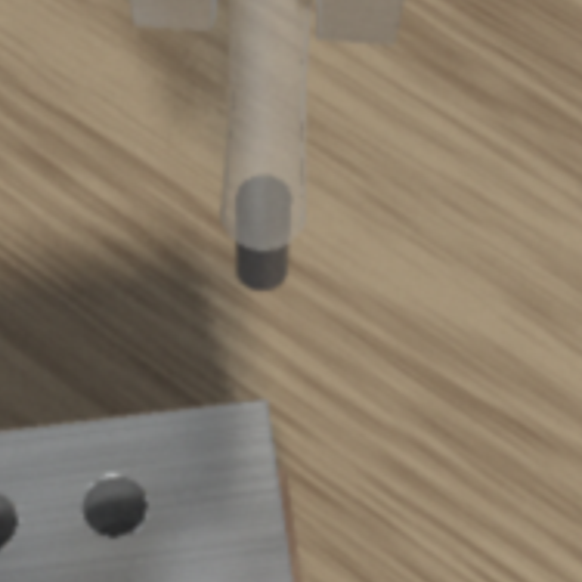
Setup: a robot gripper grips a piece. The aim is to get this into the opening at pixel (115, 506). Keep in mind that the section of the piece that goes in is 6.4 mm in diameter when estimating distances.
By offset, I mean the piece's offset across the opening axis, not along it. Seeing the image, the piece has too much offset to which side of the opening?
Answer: The right
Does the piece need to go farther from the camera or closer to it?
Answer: Closer to the camera, by 28.4 mm.
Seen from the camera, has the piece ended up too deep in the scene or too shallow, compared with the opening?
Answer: Too deep
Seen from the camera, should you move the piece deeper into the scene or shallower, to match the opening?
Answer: Shallower
